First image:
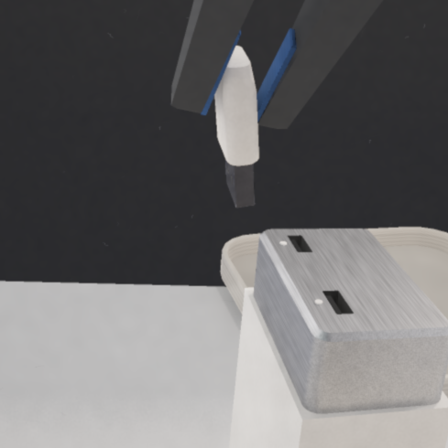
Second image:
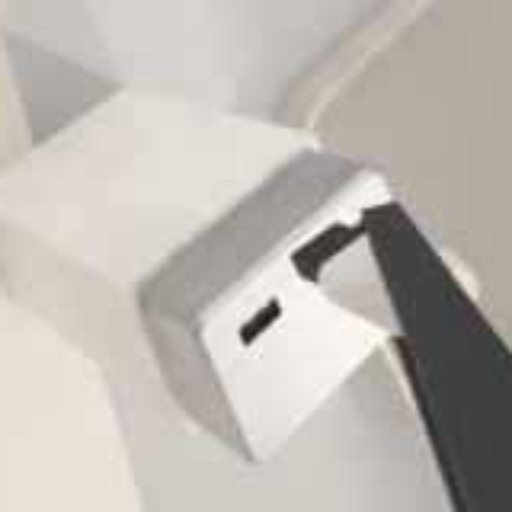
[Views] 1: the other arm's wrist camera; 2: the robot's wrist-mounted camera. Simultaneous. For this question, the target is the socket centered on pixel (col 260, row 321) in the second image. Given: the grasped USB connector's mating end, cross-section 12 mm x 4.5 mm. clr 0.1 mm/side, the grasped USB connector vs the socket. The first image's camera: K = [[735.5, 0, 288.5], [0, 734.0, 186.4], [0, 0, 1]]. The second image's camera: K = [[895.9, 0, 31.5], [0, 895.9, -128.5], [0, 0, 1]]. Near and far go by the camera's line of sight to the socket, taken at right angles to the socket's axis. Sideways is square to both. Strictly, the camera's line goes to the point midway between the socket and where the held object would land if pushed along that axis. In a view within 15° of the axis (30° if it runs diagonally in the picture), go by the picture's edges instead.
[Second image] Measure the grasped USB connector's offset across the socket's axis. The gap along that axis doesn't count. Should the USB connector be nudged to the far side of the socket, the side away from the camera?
Yes
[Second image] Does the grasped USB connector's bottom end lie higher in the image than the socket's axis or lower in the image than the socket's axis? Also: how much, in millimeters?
17.6 mm higher
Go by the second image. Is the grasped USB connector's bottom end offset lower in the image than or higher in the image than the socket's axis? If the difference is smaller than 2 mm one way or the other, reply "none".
Higher
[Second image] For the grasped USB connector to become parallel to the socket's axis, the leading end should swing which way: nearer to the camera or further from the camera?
Nearer
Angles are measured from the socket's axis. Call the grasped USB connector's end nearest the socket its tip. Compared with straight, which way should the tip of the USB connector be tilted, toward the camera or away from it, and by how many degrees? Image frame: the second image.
Toward the camera, 13°
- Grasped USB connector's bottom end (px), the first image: [240, 194]
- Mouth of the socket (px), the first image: [337, 302]
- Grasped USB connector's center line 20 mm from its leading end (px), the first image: [236, 117]
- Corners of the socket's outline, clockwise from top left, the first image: [321, 290], [338, 290], [354, 313], [336, 314]
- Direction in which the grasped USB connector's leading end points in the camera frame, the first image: [0.01, 0.86, 0.52]
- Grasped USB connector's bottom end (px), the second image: [317, 248]
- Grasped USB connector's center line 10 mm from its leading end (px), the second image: [349, 261]
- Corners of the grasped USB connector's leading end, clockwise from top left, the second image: [287, 255], [336, 220], [347, 241], [298, 277]
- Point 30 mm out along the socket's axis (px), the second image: [368, 379]
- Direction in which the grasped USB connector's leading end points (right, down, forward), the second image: [-0.25, 0.16, 0.95]
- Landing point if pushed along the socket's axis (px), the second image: [217, 208]
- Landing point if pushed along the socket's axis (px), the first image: [230, 303]
